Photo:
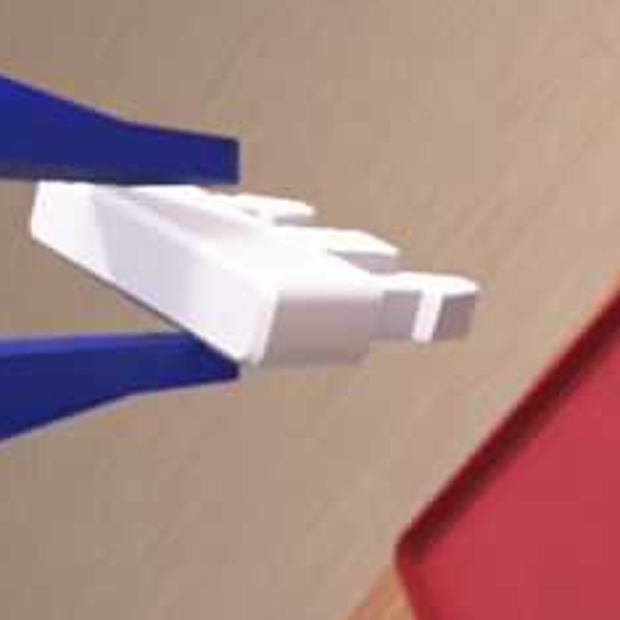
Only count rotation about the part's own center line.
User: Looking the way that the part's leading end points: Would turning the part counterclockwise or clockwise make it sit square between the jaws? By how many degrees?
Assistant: 19° counterclockwise
